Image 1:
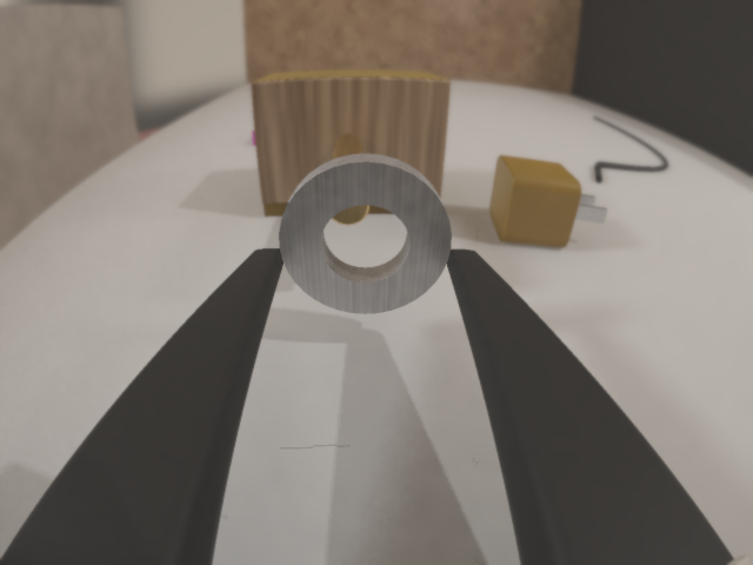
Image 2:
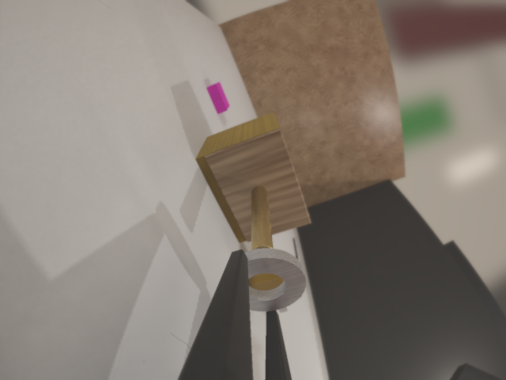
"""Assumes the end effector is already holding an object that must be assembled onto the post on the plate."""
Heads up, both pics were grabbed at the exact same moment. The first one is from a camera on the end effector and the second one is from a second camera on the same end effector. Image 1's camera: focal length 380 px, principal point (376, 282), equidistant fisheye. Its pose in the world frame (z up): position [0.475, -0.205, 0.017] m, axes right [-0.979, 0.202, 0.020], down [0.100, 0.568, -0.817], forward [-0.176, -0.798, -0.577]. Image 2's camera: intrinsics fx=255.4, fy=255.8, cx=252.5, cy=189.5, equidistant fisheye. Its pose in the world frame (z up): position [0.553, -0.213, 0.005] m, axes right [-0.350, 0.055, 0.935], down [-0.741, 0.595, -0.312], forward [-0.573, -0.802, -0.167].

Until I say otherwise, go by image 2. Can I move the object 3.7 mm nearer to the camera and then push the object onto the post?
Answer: Not yet. Swing the object's back end 2.4° further from the camera, pivoting on its leading end. Then make that move, and slide it straight on.
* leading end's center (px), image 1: (365, 232)
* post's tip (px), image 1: (348, 207)
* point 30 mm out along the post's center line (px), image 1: (348, 279)
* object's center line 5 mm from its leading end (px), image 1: (365, 243)
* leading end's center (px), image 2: (264, 277)
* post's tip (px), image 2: (262, 253)
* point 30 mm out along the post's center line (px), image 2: (265, 306)
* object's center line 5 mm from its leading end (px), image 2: (265, 286)
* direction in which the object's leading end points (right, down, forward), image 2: [0.00, -0.45, 0.89]
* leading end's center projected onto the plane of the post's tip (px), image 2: (263, 259)
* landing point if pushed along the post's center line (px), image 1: (363, 209)
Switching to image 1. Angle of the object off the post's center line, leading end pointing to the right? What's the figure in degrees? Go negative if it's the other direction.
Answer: 2.4
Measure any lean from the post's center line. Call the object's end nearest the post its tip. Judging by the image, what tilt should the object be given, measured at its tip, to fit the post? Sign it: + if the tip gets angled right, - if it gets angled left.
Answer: -2.4°
